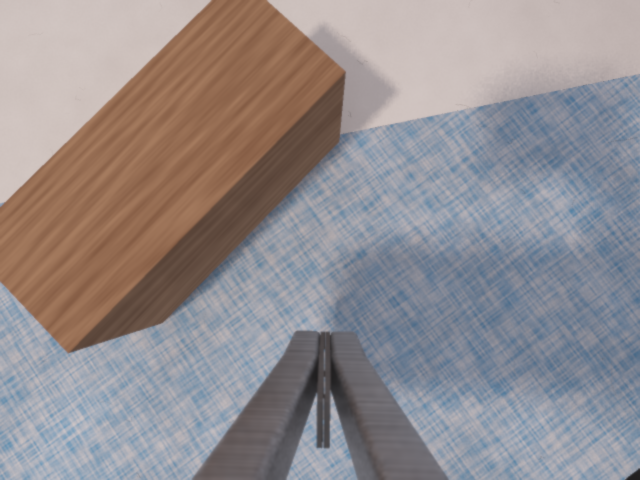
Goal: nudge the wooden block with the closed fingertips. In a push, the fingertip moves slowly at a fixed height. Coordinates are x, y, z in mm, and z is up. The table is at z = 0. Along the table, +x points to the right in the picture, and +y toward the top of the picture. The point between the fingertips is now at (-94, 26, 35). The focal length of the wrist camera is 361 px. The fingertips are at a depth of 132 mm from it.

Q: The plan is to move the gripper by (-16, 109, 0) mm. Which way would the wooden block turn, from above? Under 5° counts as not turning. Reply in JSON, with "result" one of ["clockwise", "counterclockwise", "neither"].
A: {"result": "counterclockwise"}
